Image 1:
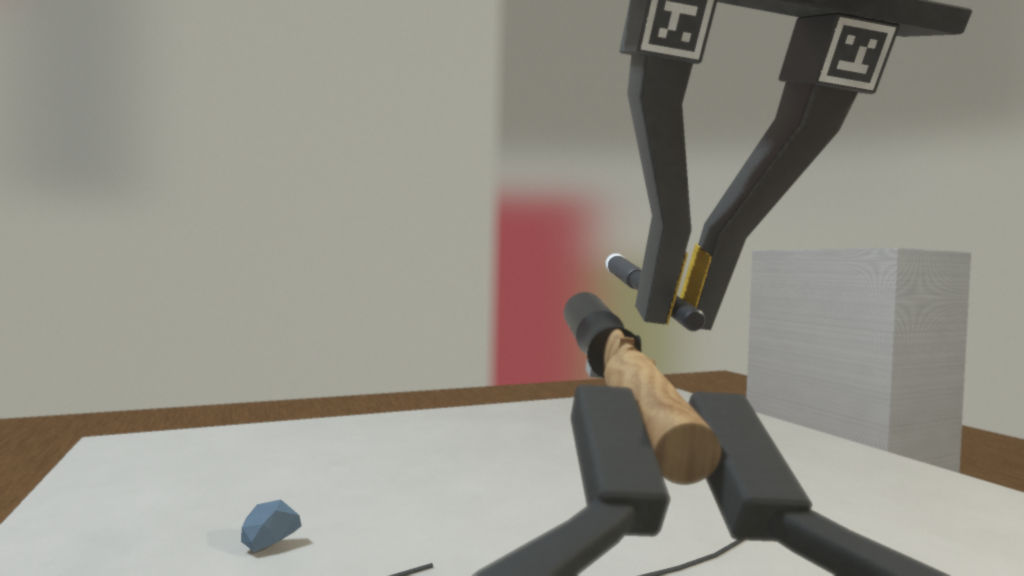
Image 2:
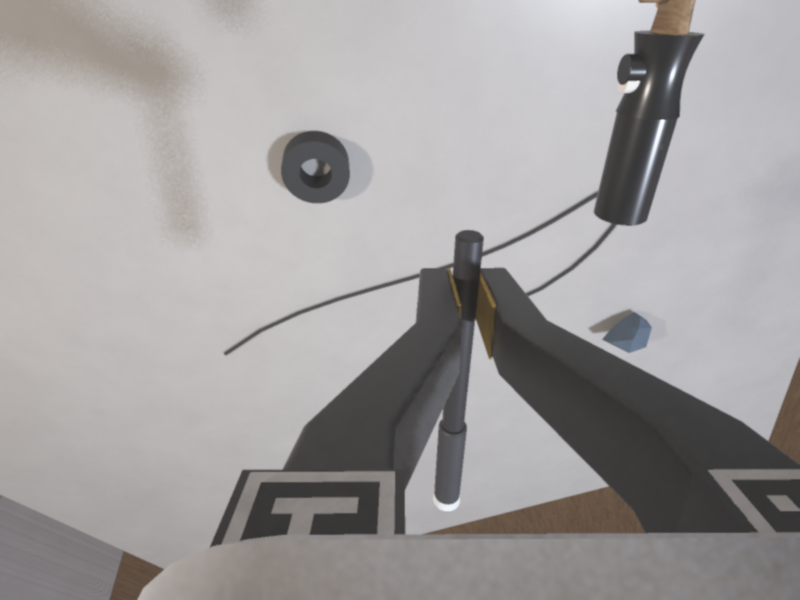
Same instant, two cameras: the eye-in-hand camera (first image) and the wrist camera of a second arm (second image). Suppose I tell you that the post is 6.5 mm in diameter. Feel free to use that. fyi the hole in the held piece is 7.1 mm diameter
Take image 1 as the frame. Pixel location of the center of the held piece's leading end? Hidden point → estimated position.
[583, 311]

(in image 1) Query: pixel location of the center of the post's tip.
[695, 321]

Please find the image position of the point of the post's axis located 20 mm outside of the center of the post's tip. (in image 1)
[724, 342]

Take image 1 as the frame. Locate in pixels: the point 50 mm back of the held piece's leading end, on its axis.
[631, 377]

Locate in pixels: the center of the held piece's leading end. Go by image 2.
[619, 215]

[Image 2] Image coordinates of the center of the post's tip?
[469, 234]

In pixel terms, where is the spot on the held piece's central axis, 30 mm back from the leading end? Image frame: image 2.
[659, 68]

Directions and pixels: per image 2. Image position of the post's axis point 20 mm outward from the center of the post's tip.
[477, 145]

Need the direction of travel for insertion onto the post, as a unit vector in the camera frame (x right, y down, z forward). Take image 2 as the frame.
[0.00, 0.84, 0.54]

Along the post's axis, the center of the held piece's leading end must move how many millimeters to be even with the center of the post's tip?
4.4 mm

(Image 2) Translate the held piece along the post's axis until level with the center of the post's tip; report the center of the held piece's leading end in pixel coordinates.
[614, 233]

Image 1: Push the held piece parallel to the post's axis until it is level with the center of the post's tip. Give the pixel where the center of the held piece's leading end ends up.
[581, 308]

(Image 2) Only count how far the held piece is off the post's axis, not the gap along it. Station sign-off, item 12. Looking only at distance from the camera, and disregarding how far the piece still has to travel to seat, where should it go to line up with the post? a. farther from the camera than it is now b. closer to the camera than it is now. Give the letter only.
b

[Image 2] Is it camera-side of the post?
No.

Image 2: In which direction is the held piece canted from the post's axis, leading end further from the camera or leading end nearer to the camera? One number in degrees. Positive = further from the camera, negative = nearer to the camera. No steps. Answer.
0

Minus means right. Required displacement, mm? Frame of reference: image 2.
31.4 mm

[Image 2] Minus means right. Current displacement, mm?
-31.4 mm
